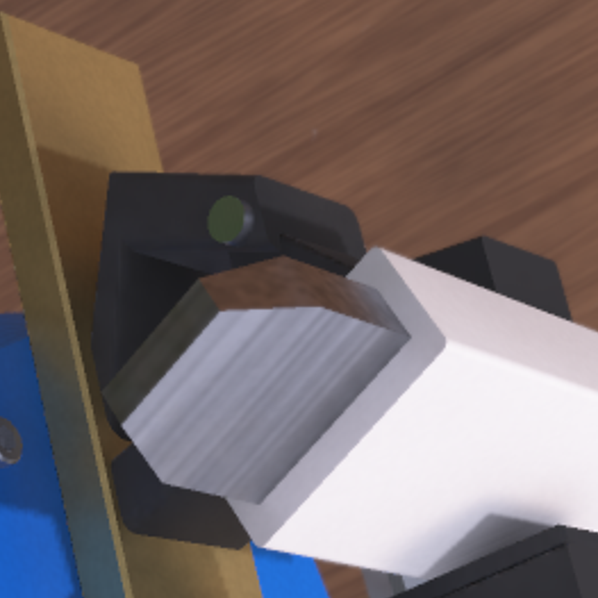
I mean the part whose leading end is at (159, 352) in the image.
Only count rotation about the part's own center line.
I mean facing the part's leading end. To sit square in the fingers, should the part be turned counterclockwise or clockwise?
Clockwise
